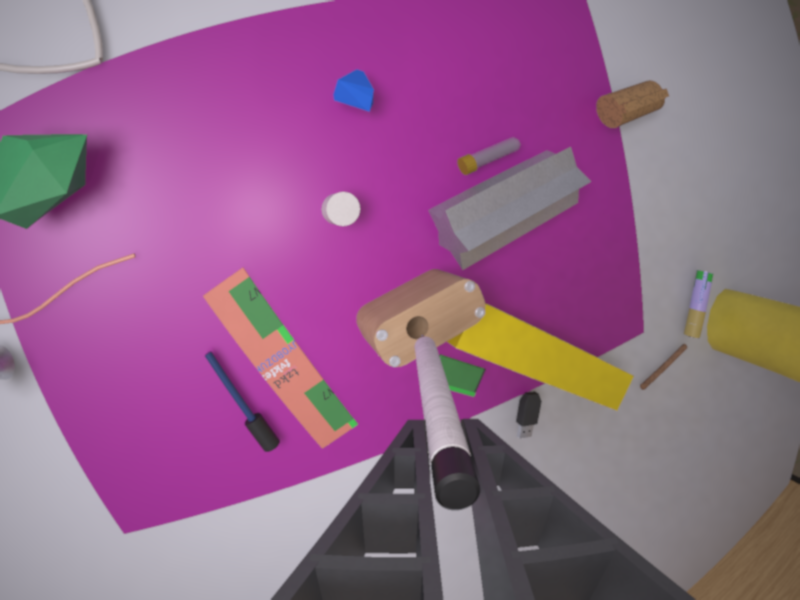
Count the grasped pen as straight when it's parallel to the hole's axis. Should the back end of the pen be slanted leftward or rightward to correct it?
It should be slanted rightward.
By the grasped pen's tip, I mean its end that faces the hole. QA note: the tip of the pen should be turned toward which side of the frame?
Left
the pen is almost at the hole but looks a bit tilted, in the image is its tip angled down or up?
its tip is angled down.
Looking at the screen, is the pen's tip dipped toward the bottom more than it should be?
Yes
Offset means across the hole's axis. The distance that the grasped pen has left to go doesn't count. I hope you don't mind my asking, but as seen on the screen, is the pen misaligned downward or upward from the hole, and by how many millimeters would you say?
Downward, 1.8 mm
